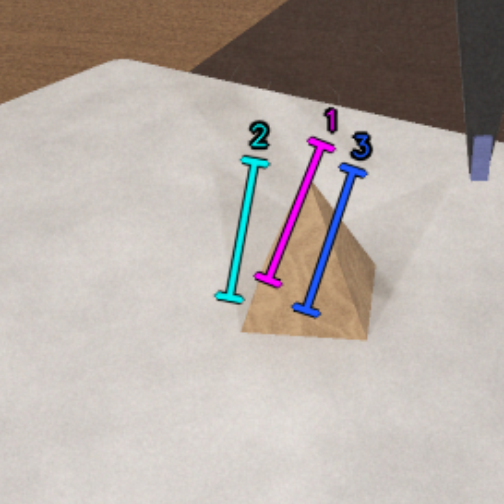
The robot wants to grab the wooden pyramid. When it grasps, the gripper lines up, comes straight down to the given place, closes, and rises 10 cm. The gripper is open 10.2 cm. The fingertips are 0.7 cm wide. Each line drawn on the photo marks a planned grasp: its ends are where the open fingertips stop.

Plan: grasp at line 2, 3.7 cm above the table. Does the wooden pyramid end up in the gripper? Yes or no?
No
